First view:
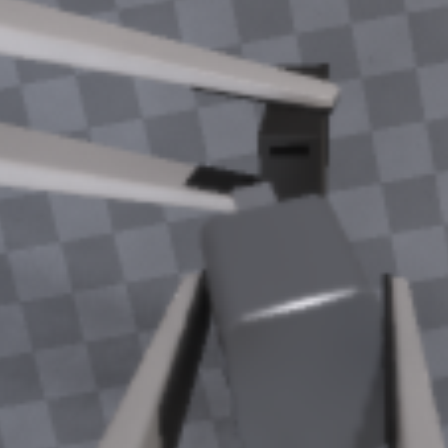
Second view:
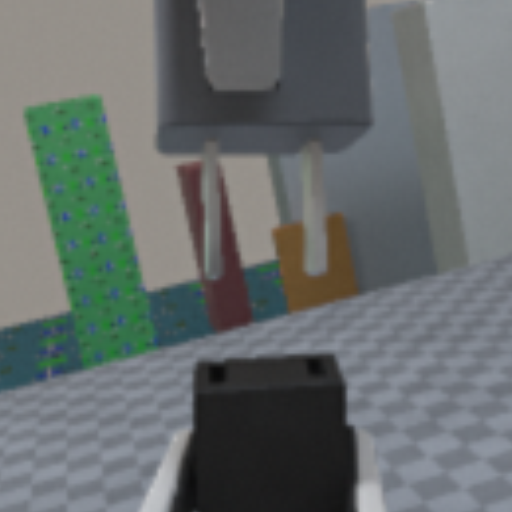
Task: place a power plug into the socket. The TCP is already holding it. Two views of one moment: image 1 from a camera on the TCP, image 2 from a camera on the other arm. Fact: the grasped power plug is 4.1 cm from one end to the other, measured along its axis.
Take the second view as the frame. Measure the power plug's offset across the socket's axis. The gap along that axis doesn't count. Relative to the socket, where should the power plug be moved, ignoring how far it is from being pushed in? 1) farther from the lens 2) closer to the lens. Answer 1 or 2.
1

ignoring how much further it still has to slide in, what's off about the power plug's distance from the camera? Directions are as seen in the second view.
it's too close

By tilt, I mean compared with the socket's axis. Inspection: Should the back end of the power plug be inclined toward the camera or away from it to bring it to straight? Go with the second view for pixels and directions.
The back end should be inclined 16° toward the camera.

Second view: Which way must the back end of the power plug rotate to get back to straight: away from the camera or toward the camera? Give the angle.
Toward the camera, 16°

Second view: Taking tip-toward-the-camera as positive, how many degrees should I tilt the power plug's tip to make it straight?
-16 degrees
